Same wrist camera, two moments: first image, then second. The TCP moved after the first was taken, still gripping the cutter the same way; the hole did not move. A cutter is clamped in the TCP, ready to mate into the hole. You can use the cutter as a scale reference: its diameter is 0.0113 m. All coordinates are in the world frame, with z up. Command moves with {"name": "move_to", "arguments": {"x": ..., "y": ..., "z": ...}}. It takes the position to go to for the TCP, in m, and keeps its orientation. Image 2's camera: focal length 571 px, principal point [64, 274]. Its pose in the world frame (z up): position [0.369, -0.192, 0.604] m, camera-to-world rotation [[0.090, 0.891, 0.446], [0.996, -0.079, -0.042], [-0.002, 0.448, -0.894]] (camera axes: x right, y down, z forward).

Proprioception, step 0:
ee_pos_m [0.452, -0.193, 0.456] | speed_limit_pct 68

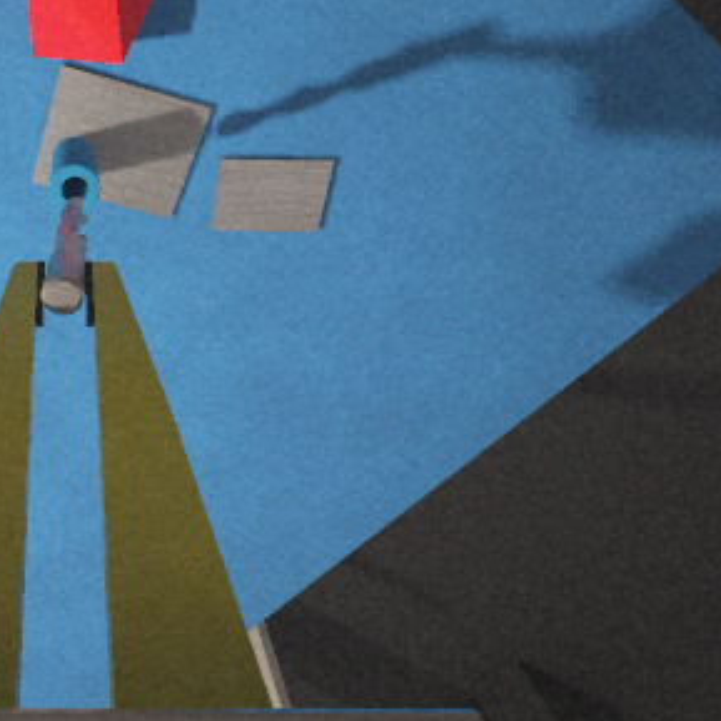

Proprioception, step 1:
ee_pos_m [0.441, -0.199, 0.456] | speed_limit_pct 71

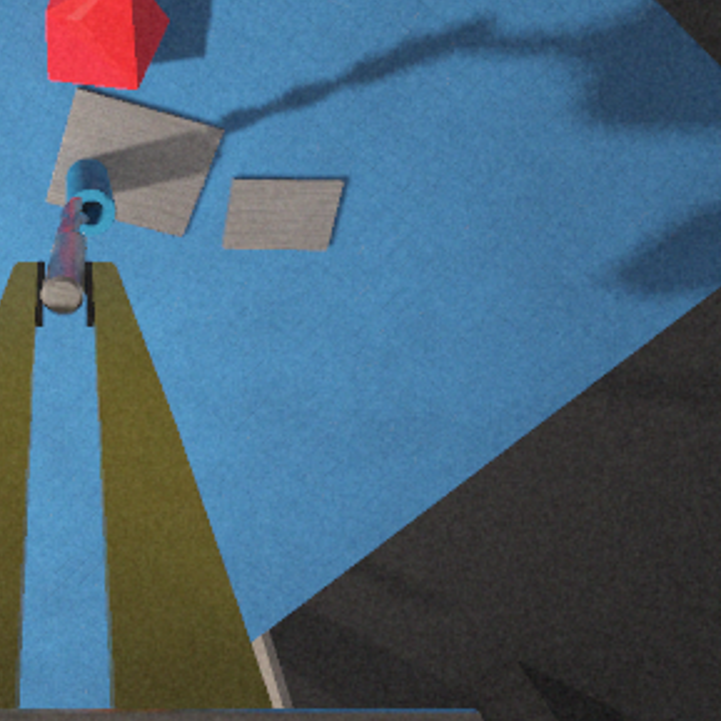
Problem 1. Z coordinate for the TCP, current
0.456 m
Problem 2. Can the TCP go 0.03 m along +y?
{"name": "move_to", "arguments": {"x": 0.441, "y": -0.169, "z": 0.456}}
